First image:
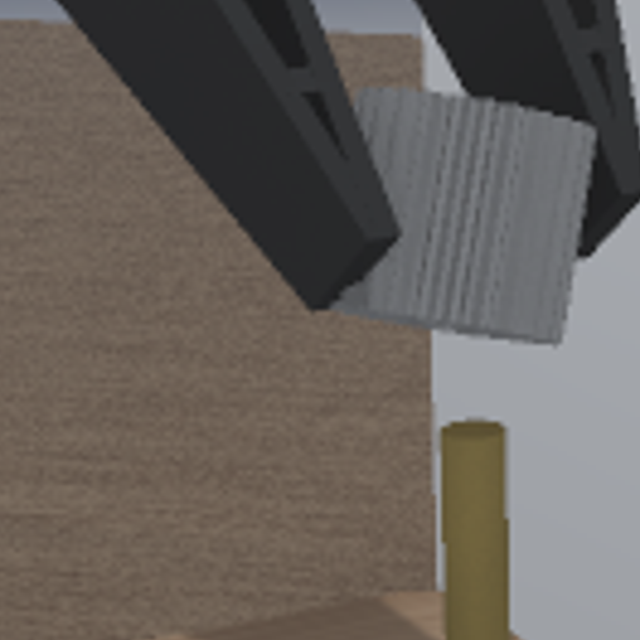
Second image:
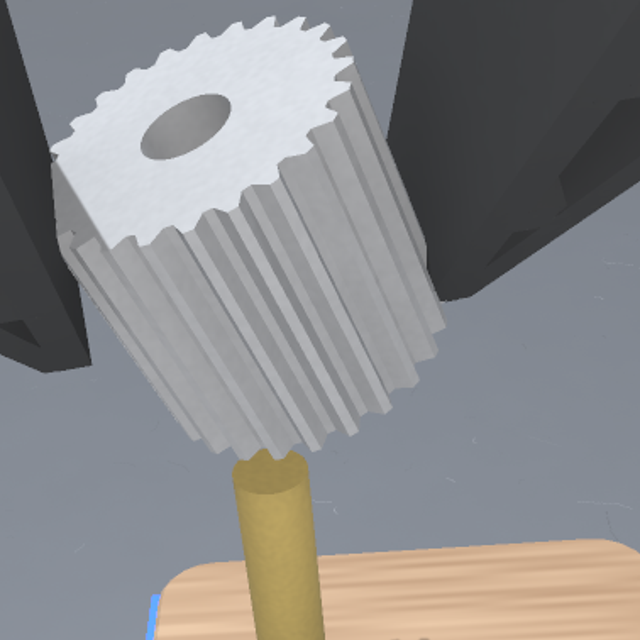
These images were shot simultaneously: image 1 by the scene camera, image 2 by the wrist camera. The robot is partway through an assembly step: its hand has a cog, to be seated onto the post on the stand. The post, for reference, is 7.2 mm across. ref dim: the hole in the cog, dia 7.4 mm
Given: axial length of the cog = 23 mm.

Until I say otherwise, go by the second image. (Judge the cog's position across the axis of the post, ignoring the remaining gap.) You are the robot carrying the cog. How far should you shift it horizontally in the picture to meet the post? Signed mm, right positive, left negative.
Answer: -4 mm

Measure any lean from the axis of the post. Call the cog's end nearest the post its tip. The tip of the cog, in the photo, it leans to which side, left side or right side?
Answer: right

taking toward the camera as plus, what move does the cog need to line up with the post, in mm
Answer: +1 mm

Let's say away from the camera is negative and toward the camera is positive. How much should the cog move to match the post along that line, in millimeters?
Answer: +1 mm

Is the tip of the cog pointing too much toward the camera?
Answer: No

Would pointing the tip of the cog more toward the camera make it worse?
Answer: No
